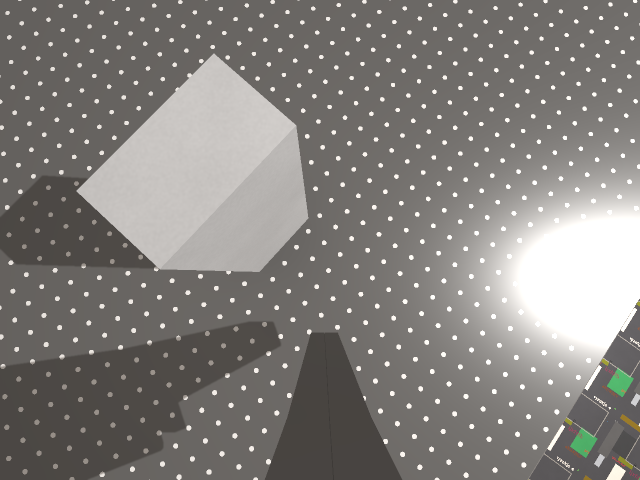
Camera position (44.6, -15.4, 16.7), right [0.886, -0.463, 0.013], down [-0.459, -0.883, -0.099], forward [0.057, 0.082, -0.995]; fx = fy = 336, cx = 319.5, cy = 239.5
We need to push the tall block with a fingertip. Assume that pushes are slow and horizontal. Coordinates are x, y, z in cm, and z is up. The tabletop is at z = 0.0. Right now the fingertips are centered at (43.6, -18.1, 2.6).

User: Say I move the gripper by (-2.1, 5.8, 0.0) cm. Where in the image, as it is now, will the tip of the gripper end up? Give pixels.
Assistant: (215, 242)

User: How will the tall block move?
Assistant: It slides, and turns clockwise by about 45° (seen from above).

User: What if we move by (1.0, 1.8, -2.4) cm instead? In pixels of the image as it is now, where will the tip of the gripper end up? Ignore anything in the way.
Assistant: (323, 290)

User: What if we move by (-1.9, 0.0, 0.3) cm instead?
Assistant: (282, 368)
